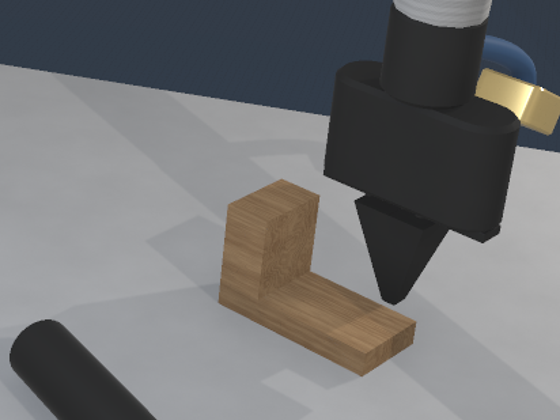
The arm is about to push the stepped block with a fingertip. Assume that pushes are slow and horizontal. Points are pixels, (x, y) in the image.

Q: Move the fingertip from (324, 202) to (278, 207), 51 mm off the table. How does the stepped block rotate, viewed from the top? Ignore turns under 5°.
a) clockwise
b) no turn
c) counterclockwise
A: c
